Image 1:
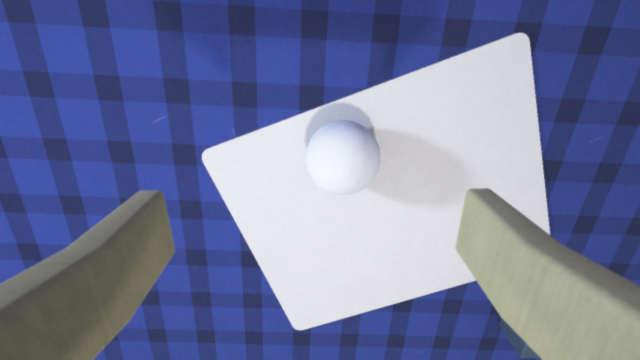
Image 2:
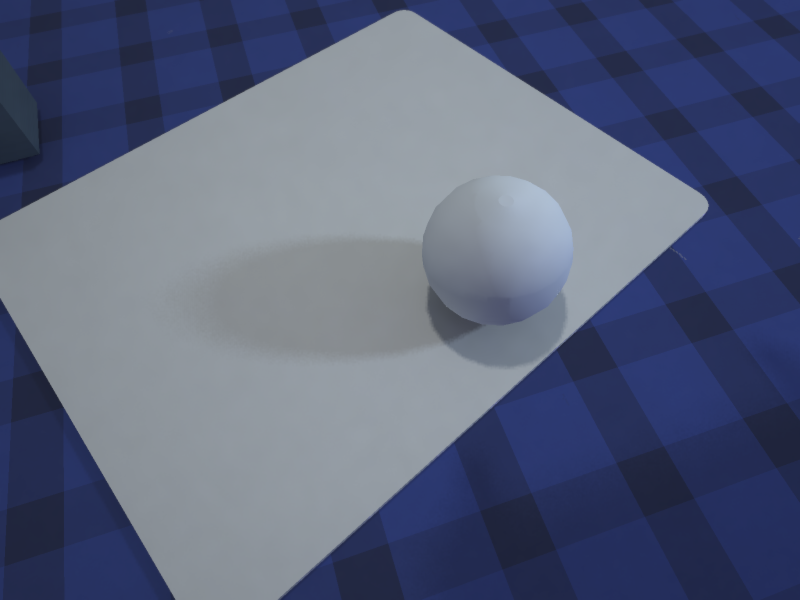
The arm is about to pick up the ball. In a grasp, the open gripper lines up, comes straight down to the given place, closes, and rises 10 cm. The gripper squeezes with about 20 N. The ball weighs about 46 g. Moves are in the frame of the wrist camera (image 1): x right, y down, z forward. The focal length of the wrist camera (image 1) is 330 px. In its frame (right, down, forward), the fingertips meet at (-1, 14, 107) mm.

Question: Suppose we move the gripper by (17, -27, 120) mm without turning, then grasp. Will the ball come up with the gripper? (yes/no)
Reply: yes

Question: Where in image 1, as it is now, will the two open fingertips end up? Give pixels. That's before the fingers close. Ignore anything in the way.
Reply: (275, 160) and (411, 160)

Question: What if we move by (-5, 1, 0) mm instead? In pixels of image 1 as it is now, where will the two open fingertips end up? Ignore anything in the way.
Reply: (153, 226) and (444, 224)

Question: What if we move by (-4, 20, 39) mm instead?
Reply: (200, 256) and (412, 255)

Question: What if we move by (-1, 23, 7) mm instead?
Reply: (176, 286) and (448, 284)

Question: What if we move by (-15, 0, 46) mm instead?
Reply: (182, 210) and (386, 208)

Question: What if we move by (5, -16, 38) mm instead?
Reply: (220, 175) and (434, 174)

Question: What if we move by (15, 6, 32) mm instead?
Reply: (240, 228) and (463, 226)

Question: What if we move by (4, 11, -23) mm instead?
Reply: (143, 277) and (513, 273)
